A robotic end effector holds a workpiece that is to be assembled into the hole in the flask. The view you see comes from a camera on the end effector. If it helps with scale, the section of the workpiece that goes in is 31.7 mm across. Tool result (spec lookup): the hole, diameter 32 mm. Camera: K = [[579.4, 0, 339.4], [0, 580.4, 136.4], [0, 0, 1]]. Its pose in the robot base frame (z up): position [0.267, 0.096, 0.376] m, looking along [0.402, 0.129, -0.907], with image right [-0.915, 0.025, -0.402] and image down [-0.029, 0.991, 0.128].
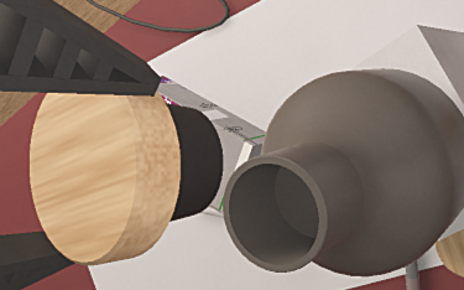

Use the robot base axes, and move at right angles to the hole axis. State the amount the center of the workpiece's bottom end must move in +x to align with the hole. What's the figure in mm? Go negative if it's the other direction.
-9.0
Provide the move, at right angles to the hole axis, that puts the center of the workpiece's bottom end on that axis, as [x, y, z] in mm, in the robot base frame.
[-9.0, 21.0, 0.0]
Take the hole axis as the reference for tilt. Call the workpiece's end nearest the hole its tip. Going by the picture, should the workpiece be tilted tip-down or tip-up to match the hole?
tip-up
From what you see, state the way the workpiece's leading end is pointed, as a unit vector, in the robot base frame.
[-0.20, 0.12, -0.97]
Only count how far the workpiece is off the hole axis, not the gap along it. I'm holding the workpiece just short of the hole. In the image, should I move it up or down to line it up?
down
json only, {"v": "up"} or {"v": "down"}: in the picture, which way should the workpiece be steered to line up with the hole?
{"v": "down"}
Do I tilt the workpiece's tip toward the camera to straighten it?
No.
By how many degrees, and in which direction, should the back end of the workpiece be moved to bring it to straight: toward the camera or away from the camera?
8.4°, toward the camera
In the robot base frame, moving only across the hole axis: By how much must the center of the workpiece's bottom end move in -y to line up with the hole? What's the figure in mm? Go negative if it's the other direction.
-21.0
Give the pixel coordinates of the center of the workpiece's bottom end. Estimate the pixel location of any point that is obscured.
(185, 161)
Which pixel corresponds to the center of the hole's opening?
(272, 214)
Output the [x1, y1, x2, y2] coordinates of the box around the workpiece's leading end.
[151, 107, 223, 215]
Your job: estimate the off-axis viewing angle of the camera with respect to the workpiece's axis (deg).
50.1 deg
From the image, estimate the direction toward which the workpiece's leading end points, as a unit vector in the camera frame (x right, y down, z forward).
[0.58, 0.00, 0.82]
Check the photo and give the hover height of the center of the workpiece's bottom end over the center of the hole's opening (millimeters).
28.3 mm
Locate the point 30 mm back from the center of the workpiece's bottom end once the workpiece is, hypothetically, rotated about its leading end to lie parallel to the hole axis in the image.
(97, 184)
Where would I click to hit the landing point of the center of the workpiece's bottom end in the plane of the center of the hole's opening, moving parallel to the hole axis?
(244, 146)
